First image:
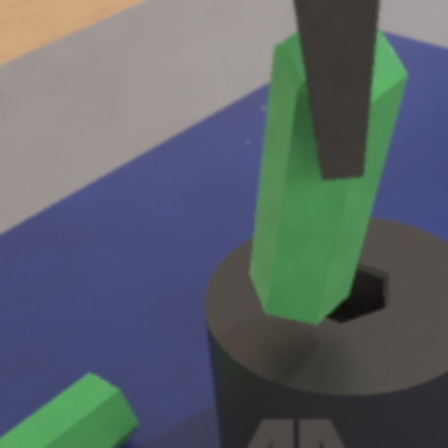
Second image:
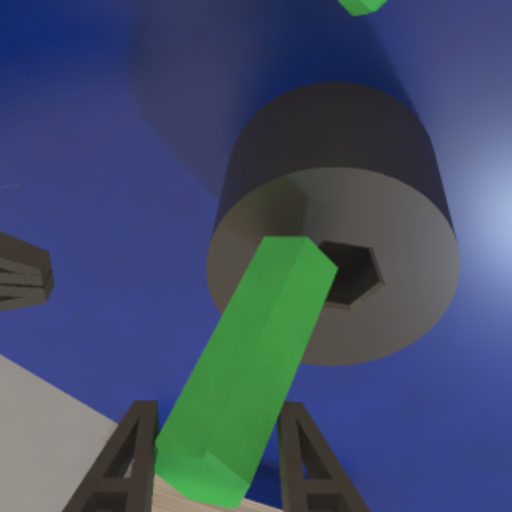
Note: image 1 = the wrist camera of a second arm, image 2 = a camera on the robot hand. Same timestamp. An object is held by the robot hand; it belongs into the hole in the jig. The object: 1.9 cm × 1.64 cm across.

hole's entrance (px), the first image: (342, 288)
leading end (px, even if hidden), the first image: (298, 287)
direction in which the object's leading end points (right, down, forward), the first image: [-0.12, 0.58, 0.81]
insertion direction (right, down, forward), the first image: [0.02, 0.77, 0.64]
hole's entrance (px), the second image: (337, 277)
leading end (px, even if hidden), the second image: (296, 264)
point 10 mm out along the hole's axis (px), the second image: (338, 305)
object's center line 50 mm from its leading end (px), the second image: (204, 462)
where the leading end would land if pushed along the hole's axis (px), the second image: (297, 240)
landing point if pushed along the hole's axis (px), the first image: (299, 322)

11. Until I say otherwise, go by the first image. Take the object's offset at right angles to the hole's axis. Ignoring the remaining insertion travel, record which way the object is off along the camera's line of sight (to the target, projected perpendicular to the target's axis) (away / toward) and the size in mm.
Toward, 10.5 mm

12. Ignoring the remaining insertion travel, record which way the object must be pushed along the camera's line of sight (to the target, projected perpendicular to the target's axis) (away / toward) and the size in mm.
Away, 10.5 mm

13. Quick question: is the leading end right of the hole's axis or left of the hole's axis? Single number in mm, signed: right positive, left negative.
-8.5

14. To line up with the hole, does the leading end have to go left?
no

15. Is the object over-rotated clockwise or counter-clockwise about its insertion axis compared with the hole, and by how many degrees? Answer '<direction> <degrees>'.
counter-clockwise 23.9

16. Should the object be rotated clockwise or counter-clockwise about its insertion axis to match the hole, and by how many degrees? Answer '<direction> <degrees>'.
clockwise 23.9

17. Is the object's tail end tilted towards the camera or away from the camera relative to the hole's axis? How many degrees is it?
towards, 14.7°

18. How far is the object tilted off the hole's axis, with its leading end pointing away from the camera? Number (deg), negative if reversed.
14.7

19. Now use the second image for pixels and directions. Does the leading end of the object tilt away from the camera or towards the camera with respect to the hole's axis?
towards

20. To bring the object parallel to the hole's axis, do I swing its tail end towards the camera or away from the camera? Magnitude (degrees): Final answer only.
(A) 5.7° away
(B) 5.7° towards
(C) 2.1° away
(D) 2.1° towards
B
